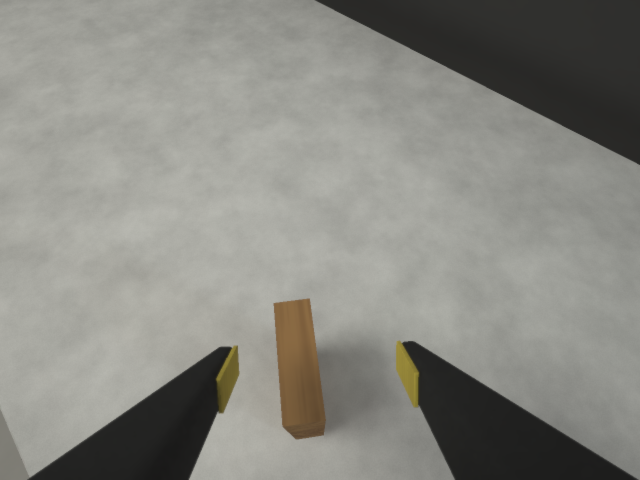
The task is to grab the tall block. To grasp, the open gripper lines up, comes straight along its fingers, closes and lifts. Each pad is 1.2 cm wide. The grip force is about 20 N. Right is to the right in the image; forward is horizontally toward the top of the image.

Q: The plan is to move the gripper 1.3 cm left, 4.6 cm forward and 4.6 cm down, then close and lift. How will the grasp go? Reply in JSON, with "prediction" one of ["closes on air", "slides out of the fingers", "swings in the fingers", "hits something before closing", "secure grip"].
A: {"prediction": "secure grip"}

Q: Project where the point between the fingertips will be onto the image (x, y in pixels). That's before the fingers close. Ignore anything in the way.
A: (296, 295)

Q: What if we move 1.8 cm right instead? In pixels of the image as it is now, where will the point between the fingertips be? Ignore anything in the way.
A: (362, 357)

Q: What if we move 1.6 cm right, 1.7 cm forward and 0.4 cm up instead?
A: (357, 313)

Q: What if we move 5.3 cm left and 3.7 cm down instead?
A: (208, 376)

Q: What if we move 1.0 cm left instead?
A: (291, 357)

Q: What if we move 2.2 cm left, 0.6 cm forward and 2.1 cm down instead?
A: (269, 355)

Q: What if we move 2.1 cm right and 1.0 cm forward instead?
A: (368, 333)

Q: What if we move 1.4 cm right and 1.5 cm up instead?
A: (356, 346)

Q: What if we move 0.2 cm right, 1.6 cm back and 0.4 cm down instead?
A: (322, 404)
